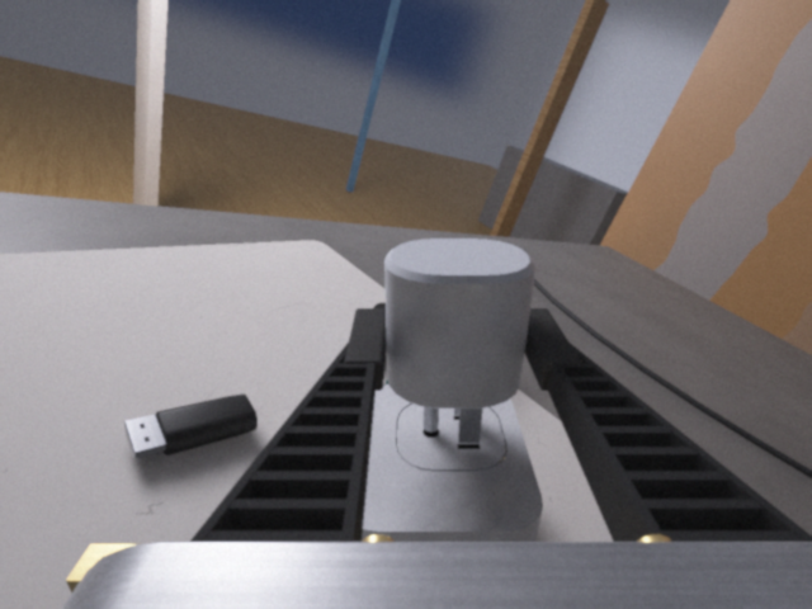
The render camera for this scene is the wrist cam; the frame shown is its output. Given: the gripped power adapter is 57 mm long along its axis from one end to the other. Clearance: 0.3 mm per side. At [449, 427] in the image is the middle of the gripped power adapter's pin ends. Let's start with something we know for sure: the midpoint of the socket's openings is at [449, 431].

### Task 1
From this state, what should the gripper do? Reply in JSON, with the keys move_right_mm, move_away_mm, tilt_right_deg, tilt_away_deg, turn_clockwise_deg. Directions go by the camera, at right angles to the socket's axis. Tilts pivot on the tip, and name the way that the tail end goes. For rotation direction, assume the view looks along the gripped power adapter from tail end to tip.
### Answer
{"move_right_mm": 0.2, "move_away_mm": 0.0, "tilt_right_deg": 0, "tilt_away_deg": -1, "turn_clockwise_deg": 0}
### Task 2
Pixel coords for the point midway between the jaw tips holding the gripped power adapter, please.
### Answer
[451, 320]
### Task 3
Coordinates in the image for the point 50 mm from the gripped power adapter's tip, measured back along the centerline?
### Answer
[457, 279]
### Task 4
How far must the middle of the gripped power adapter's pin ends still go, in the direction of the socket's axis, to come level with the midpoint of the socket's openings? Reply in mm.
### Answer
2 mm
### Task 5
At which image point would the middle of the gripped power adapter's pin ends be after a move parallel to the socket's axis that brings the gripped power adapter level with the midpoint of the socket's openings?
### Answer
[449, 431]
